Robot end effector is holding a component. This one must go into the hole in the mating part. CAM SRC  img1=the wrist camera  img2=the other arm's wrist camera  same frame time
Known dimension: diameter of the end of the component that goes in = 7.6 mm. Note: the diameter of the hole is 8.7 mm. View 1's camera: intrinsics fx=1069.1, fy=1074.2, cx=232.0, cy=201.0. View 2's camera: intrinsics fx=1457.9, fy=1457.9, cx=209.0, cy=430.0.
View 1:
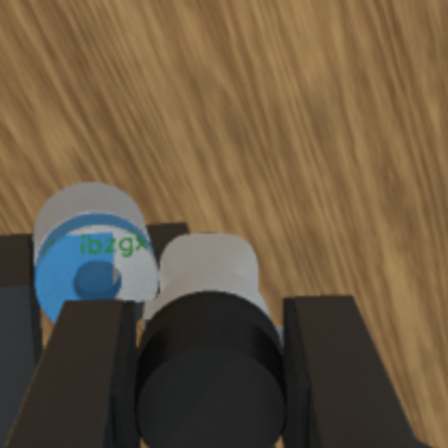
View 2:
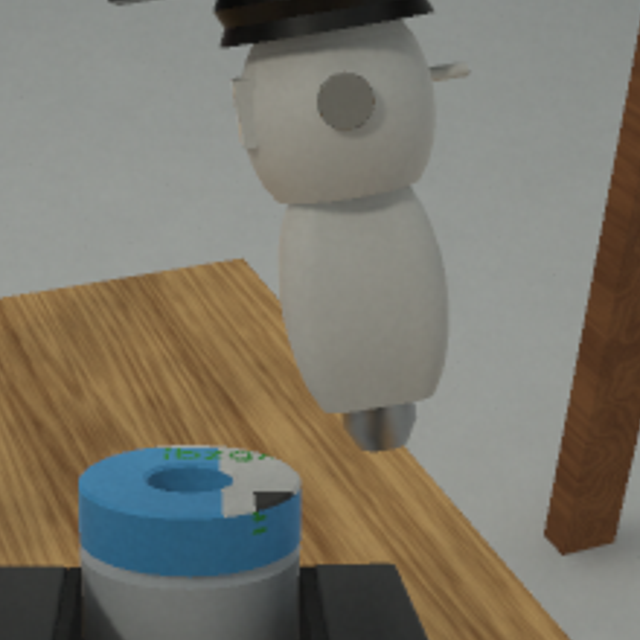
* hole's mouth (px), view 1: (98, 283)
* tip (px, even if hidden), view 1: (208, 245)
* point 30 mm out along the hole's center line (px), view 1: (112, 366)
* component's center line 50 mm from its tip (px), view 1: (210, 386)
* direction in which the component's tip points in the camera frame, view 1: [-0.03, -0.34, 0.94]
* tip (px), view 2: (382, 443)
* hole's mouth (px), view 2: (189, 477)
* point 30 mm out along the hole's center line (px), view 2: (188, 171)
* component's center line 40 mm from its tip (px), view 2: (328, 47)
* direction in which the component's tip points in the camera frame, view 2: [0.16, 0.95, 0.26]
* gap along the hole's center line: 1.4 mm
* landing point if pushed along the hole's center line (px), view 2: (382, 456)
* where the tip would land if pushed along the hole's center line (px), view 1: (207, 242)
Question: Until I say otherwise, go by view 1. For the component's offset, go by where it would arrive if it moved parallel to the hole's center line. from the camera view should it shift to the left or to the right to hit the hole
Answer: to the left
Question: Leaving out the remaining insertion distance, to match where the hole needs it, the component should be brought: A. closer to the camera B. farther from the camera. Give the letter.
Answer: B
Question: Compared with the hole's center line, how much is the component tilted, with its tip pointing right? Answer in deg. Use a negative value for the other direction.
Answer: 8.6
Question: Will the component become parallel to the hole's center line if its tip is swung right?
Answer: no
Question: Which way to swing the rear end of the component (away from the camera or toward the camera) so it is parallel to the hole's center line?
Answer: away
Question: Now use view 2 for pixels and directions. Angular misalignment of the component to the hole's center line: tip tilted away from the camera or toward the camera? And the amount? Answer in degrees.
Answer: toward, 0.6°
